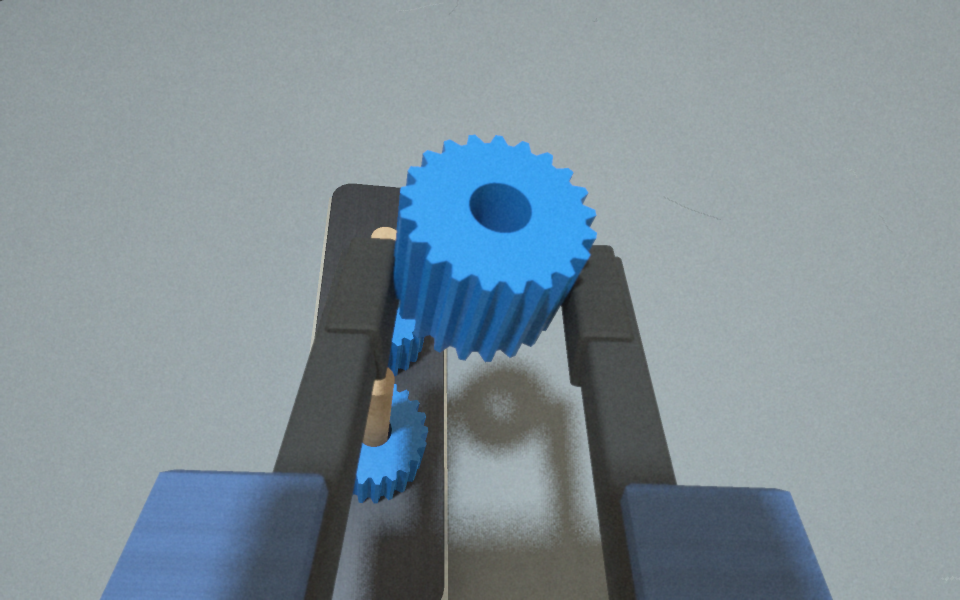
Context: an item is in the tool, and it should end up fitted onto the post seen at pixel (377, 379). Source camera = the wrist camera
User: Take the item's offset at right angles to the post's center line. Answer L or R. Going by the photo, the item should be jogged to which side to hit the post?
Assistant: L

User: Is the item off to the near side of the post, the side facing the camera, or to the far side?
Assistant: far

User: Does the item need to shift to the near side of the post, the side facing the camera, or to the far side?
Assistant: near

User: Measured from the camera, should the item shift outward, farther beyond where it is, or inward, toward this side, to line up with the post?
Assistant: Inward
